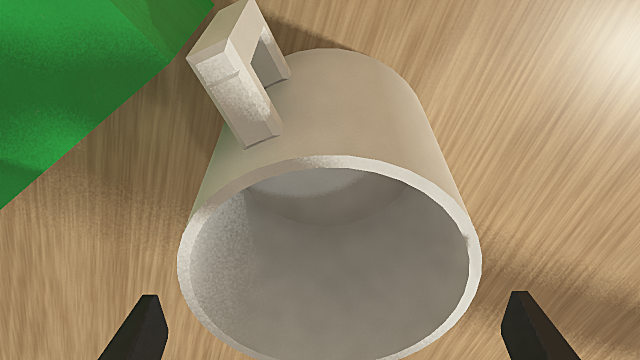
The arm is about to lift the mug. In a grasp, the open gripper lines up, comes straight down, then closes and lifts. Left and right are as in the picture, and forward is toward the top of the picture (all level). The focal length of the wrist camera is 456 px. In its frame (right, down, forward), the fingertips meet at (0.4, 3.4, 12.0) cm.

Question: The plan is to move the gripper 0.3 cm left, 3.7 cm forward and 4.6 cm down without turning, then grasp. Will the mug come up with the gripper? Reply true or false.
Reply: true

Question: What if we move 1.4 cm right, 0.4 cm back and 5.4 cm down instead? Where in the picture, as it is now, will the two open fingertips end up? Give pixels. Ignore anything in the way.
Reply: (246, 201) and (493, 199)

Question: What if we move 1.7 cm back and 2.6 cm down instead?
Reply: (195, 283) and (467, 281)

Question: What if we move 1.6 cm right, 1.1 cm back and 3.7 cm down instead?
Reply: (245, 248) and (507, 245)

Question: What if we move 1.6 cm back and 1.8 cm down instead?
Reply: (189, 300) and (475, 297)
